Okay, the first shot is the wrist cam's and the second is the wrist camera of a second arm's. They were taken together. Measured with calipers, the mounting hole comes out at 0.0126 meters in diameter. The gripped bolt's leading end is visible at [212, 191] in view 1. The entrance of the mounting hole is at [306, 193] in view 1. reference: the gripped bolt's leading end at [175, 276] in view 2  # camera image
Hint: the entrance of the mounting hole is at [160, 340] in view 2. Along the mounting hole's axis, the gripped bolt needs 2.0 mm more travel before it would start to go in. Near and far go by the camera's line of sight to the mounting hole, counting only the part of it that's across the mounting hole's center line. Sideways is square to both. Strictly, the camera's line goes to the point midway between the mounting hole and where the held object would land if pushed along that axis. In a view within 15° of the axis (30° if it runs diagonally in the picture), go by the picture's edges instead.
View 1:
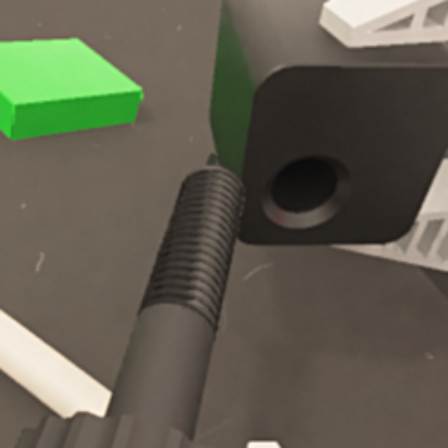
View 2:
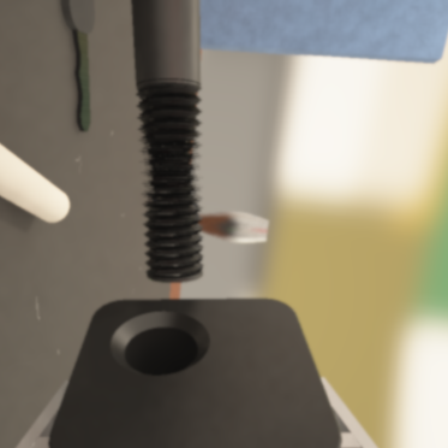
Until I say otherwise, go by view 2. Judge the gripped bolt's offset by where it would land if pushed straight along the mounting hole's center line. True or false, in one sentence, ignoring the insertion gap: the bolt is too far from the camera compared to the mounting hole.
True, it is too far from the camera.
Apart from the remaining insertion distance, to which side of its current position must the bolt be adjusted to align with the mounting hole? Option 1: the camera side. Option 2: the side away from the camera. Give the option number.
1
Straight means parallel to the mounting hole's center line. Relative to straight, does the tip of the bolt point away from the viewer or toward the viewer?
toward
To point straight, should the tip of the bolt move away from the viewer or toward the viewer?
away
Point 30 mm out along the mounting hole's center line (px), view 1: [349, 310]
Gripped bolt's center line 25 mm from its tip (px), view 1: [187, 286]
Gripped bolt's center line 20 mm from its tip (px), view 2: [171, 173]
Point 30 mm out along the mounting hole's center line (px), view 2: [148, 156]
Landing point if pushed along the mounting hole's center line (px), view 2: [175, 284]
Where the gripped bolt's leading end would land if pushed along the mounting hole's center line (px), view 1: [211, 185]
